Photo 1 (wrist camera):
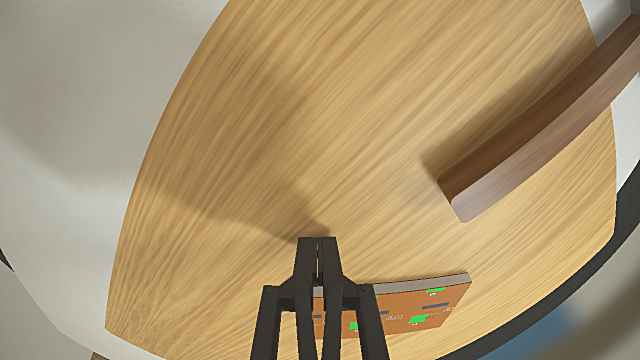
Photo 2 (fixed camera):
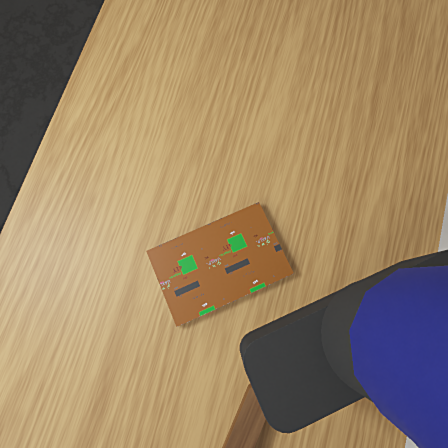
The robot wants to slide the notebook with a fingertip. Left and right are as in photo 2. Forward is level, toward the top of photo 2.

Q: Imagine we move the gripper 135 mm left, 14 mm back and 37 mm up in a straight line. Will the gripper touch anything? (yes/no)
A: no
